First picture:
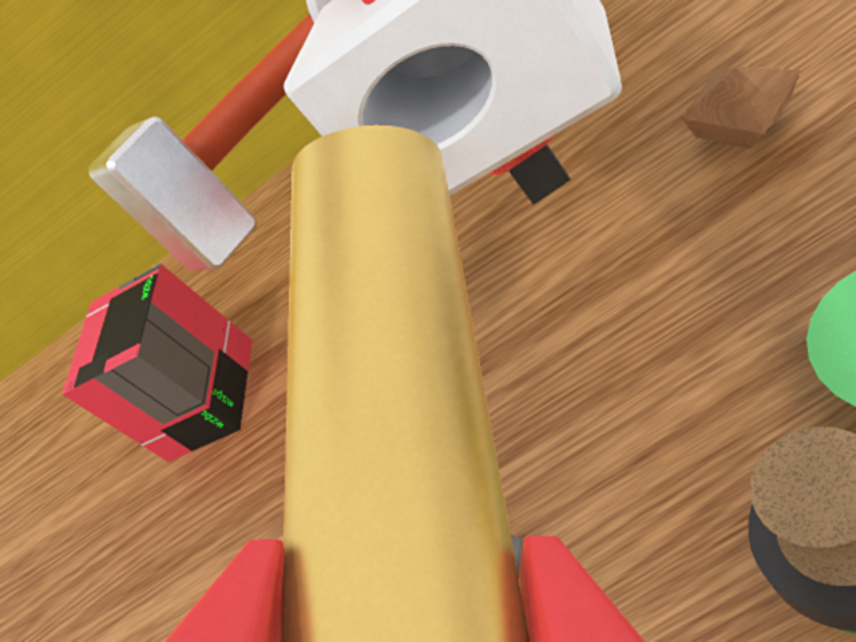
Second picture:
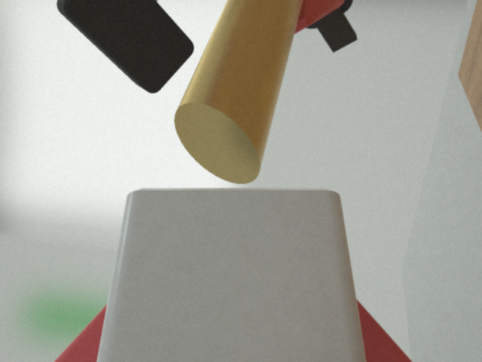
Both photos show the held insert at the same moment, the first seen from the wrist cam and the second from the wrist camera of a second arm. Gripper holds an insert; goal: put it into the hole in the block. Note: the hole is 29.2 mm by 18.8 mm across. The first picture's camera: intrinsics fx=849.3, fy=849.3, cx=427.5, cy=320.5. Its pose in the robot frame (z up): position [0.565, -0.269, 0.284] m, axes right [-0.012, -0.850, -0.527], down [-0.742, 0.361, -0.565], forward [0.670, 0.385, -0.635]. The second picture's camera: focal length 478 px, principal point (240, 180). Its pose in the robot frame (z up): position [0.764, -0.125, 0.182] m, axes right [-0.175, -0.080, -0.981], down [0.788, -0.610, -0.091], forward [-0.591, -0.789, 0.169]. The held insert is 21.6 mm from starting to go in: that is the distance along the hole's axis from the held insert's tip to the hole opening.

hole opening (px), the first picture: (425, 102)
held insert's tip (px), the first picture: (367, 165)
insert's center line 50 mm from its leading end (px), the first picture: (384, 376)
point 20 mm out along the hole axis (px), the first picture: (416, 150)
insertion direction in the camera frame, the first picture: [0.08, -0.63, 0.77]
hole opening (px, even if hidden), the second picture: (230, 243)
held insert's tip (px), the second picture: (218, 146)
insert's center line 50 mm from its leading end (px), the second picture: (257, 34)
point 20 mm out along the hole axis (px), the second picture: (231, 174)
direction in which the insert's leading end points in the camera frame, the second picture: [-0.21, 0.73, -0.65]
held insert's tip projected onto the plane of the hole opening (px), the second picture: (215, 222)
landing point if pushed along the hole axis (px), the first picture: (382, 113)
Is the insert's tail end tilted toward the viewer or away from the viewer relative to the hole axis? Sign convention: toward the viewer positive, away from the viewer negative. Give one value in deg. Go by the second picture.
-3
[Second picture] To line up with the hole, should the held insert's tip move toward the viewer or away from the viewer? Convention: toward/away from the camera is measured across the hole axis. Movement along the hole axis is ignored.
away
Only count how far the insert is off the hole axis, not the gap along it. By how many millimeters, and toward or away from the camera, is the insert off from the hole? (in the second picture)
9 mm toward the camera.
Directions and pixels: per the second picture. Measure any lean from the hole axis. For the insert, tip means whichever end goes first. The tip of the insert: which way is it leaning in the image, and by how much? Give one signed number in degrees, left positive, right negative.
12°
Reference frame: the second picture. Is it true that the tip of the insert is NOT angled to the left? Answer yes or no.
no
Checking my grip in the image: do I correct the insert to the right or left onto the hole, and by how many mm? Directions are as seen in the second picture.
Right, 3 mm
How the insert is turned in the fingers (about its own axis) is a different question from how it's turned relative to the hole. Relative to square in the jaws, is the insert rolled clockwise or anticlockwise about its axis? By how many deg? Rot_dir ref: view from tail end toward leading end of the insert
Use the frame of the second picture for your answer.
anticlockwise, 3°
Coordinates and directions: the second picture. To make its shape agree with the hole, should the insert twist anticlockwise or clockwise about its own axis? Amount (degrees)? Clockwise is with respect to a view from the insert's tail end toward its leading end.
anticlockwise, 33°
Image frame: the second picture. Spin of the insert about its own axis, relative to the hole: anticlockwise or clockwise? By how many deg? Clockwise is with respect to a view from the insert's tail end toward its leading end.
clockwise, 33°
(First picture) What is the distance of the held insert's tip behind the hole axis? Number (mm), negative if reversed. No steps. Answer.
+5
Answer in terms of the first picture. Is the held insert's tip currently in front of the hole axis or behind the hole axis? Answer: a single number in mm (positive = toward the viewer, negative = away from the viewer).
-5
